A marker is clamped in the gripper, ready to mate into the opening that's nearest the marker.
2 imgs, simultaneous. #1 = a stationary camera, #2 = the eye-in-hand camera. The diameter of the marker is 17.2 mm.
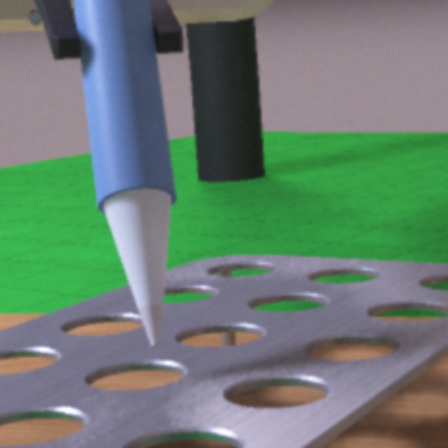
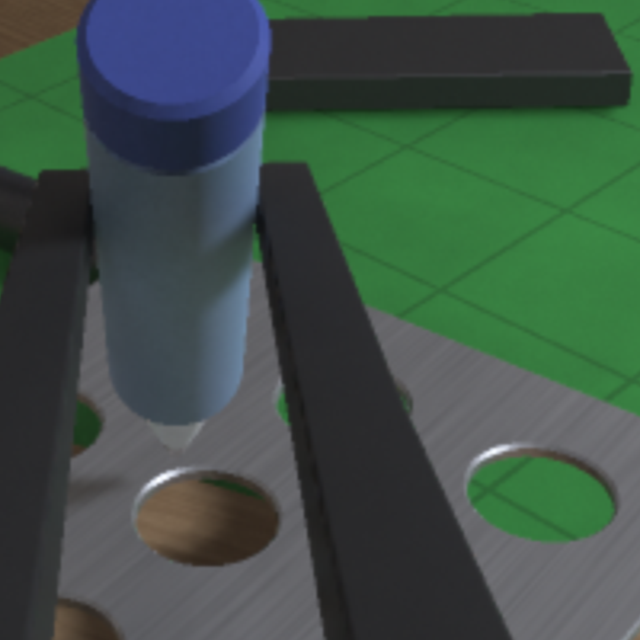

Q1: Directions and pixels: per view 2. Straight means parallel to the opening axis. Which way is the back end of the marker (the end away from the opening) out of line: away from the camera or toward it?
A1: Toward it
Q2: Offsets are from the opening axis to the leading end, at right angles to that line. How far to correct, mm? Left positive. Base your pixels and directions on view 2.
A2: -4 mm
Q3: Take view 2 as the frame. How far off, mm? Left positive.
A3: 4 mm
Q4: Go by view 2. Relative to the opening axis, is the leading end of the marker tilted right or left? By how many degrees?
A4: 0.8° left
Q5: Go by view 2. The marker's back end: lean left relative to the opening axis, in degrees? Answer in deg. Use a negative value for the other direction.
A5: -0.8
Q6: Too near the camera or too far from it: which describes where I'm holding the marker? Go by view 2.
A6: Too far from it.
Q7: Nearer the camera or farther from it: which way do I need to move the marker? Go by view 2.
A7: Nearer the camera.
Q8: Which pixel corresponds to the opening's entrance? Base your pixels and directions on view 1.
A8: (136, 374)
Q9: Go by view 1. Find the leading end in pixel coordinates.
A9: (155, 345)
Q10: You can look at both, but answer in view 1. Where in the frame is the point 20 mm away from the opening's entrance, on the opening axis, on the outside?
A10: (129, 282)
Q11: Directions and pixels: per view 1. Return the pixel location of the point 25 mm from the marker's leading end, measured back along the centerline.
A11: (141, 233)
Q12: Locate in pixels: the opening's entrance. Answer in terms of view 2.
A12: (206, 514)
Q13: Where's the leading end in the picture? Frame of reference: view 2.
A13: (176, 452)
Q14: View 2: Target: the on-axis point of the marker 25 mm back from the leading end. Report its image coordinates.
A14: (175, 385)
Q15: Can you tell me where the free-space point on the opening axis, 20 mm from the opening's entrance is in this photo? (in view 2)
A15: (204, 403)
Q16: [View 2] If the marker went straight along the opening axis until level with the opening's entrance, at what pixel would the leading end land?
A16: (177, 490)
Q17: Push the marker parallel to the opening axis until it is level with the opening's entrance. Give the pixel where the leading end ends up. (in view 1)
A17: (158, 379)
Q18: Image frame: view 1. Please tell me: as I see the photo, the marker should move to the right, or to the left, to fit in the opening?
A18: To the left
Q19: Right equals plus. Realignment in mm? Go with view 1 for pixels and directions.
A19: -5 mm
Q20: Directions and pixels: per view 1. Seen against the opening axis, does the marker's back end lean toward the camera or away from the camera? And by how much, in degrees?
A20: 30.3° away
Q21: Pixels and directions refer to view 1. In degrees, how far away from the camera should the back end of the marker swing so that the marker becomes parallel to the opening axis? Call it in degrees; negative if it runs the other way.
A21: -30.3
